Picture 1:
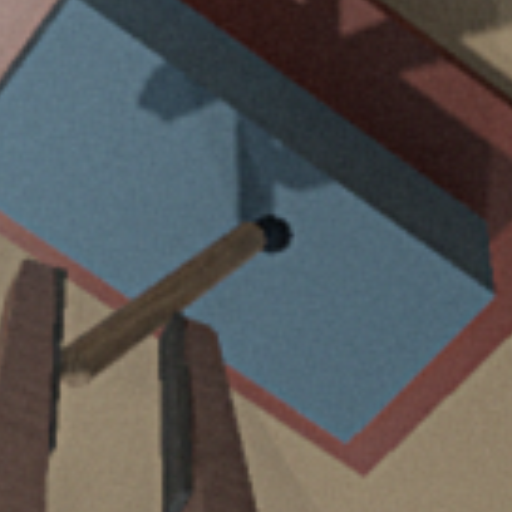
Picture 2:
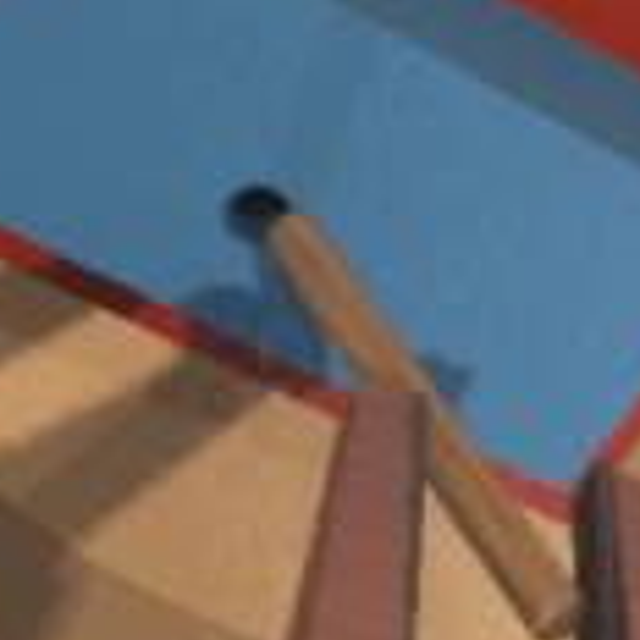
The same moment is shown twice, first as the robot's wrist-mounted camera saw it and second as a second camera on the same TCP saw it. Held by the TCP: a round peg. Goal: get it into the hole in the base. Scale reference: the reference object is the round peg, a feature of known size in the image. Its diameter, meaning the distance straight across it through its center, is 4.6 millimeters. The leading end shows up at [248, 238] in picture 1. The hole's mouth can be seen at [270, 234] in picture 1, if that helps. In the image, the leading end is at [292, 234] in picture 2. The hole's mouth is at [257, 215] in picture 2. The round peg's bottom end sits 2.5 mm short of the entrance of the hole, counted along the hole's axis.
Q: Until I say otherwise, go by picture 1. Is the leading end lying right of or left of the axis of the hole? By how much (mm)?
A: 2.8 mm left

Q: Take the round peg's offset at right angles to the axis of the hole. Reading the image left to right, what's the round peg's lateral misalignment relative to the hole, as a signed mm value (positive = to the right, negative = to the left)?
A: -2.8 mm

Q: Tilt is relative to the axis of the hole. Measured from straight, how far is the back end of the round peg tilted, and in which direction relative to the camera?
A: 6.8°, toward the camera

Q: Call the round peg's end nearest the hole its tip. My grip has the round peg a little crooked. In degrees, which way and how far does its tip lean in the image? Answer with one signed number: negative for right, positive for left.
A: -20.7°

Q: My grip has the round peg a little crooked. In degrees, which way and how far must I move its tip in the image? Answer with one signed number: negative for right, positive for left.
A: 20.7°
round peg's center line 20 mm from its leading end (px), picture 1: [180, 288]
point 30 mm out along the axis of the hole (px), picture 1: [255, 358]
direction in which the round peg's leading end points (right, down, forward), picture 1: [0.46, -0.31, 0.83]
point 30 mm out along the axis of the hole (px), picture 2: [275, 432]
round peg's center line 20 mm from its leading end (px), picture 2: [398, 387]
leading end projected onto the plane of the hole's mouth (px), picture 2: [290, 218]
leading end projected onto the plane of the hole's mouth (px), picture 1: [250, 229]
